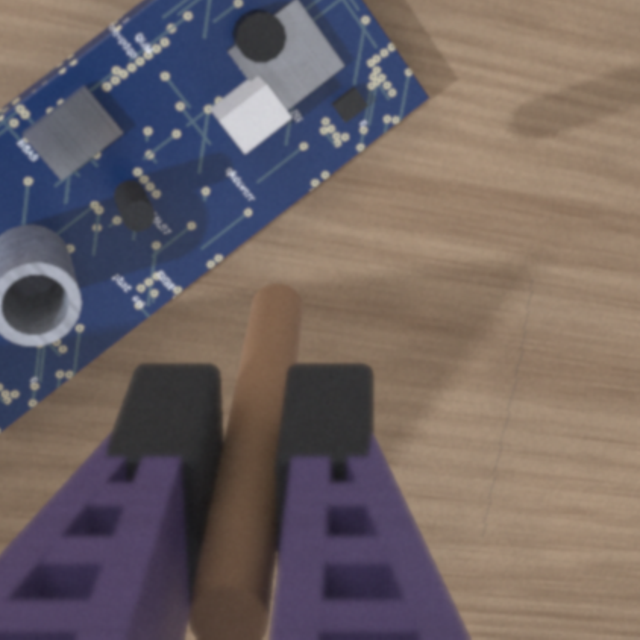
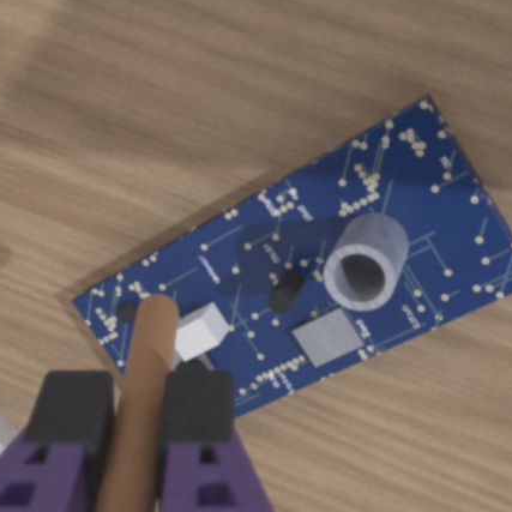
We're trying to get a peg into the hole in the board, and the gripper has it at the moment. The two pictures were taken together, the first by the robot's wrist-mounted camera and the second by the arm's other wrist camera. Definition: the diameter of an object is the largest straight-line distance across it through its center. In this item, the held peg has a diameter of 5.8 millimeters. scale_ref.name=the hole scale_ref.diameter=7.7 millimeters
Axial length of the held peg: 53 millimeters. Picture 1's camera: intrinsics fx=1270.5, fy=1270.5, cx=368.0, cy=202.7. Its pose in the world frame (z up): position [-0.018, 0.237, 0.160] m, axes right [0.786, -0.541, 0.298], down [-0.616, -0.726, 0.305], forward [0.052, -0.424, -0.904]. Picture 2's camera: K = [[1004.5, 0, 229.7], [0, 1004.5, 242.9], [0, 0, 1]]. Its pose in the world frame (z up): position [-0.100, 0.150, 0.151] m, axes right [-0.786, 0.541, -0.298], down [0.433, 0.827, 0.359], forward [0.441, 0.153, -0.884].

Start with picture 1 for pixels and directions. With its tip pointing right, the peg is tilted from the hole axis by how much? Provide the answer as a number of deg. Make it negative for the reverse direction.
17.2
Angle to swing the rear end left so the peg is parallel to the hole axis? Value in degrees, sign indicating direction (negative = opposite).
-17.2
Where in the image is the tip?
(277, 307)
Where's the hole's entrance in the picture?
(35, 304)
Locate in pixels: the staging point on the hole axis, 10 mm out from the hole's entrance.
(40, 339)
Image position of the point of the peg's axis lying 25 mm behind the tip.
(259, 421)
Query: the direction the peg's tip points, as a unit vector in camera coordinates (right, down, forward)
[0.00, -0.35, 0.94]
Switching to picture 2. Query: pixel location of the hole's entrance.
(359, 278)
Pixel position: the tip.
(158, 313)
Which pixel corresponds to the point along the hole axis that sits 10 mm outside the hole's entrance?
(345, 306)
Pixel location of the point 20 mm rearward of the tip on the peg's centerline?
(147, 381)
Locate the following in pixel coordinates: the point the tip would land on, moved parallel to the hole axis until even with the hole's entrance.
(192, 272)
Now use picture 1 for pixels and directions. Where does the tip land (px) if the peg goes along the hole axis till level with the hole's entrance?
(249, 261)
